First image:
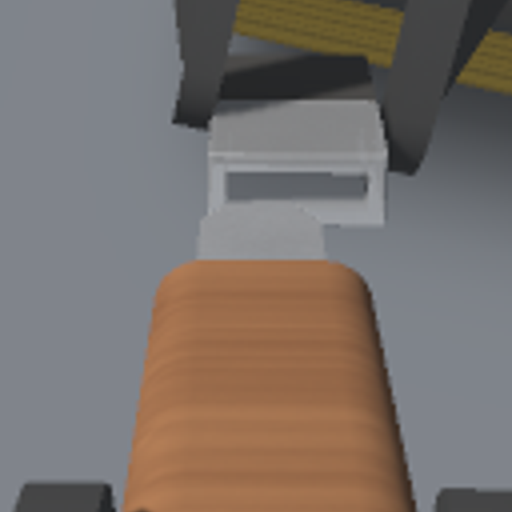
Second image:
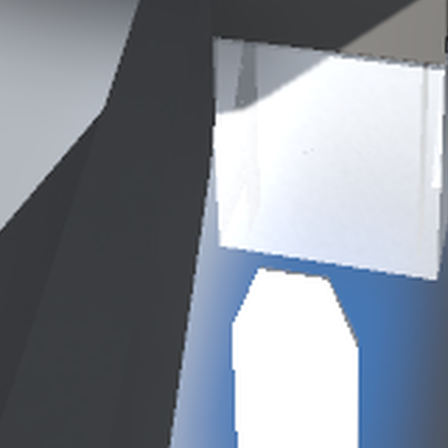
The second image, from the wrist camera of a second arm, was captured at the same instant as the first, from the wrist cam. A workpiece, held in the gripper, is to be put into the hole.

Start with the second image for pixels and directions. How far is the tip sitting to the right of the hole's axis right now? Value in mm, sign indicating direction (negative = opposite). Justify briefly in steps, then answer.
Tip at (293, 273), hole at (336, 232)
Gap along the axis ≈ 5.9 mm
Pushed straight in, it lands at (292, 227)
Its miss has a component of 43.7 px to the left
Scale that way ≈ 9.89 px/mm
Offset = 43.7 / 9.89 = 4.4 mm
=> -4.4
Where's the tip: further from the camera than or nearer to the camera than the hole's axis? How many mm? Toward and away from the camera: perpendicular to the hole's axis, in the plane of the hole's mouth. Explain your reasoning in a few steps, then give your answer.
The second image: tip at (293, 273), hole at (336, 232)
The first image: tip at (259, 204), hole at (297, 191)
Let g be the gap along the axis, d the offset away from the second image's camera, and s the offset to the right in the second image
s ≈ -4.4 mm
In the second image it looks 3.9 mm out along the axis: 0.73 g - 0.68 d - 0.02 s = 3.9
In the first image it looks 1.3 mm out along the axis: 0.32 g + 0.91 d + 0.28 s = 1.3
Solving: g = 5.9 mm, d = 0.7 mm
=> 0.7 mm further
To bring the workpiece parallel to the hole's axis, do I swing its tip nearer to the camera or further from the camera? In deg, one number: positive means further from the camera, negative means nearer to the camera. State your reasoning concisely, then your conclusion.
Tip at (293, 273)
20 mm back along its center line: (297, 421)
If it were straight, that would be at (296, 414)
The difference has a component of 7.1 px nearer to the camera
At about 8.0 px/mm, that's 7.1 / 8.0 = 0.9 mm
Its back end leans asin(0.9 / 20) = 3° that way, so its tip points further from the camera
=> -3
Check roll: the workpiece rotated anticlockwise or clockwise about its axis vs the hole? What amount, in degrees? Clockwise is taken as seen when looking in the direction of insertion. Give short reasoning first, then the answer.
Across its tip, its midline runs from (260, 268) to (327, 278)
Matched to the hole, that would run from (260, 268) to (327, 278)
So it's rolled about 0°
=> 0°
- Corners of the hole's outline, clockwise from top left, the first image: (225, 171), (369, 173), (368, 210), (225, 209)
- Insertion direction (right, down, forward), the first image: [0.01, -0.35, 0.94]
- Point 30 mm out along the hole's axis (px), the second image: (337, 445)
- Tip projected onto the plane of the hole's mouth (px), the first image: (260, 188)
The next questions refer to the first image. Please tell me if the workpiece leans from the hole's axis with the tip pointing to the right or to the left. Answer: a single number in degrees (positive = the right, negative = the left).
-1
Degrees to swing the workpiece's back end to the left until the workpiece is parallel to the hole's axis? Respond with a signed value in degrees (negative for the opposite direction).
1
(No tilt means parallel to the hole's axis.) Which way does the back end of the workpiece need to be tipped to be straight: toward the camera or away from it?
The back end needs to be tipped away from the camera.
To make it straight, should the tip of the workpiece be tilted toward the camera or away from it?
The tip should be tilted 2° toward the camera.
